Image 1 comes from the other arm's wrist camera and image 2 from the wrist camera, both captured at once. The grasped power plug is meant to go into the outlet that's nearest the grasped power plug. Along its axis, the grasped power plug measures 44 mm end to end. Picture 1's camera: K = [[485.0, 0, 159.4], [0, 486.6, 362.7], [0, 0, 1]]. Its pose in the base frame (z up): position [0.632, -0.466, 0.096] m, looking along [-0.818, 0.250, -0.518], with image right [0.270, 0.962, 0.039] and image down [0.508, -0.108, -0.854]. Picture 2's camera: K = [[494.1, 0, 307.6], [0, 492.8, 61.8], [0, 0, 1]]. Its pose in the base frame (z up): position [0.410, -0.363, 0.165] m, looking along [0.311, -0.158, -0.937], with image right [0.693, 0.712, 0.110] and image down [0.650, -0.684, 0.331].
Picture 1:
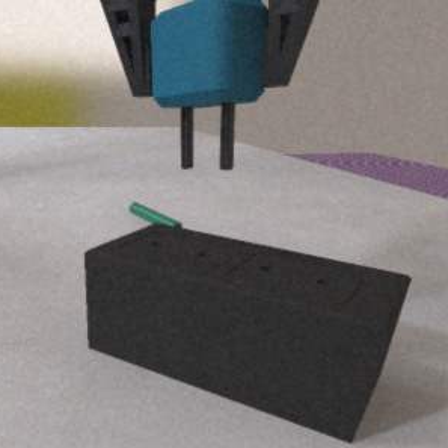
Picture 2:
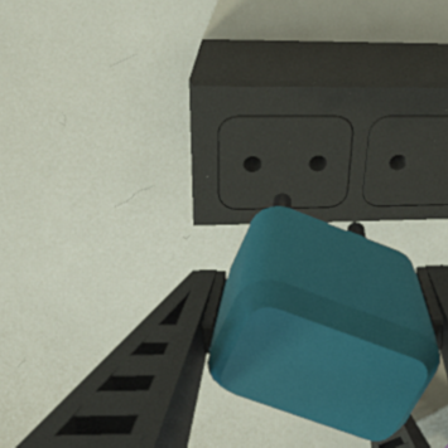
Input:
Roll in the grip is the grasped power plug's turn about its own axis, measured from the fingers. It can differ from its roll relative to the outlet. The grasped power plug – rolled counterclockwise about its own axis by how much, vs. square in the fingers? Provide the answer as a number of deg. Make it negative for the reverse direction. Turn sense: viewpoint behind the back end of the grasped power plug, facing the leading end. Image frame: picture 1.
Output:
-25

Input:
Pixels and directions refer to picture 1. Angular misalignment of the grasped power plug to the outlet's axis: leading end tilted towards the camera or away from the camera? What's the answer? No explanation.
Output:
Towards

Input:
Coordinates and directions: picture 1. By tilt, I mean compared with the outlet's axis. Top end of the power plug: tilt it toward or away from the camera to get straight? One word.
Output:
toward

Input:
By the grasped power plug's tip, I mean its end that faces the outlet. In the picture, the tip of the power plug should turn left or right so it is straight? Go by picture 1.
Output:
left

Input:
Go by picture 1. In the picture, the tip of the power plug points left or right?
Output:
right

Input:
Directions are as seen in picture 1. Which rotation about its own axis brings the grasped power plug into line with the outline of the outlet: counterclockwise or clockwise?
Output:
Counterclockwise

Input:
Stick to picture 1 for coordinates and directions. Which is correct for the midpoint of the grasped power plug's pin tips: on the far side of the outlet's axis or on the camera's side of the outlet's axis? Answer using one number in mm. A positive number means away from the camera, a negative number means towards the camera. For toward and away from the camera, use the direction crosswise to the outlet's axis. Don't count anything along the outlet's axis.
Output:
-0.5
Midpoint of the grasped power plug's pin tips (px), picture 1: (205, 169)
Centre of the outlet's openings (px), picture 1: (180, 249)
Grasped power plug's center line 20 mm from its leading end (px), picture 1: (206, 100)
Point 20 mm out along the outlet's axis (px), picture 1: (184, 191)
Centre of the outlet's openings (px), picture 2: (285, 163)
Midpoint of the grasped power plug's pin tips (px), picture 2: (319, 214)
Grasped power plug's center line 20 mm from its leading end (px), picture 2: (320, 270)
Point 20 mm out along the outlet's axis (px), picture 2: (290, 205)
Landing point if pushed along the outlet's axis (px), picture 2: (306, 155)
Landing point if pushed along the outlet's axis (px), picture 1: (199, 250)
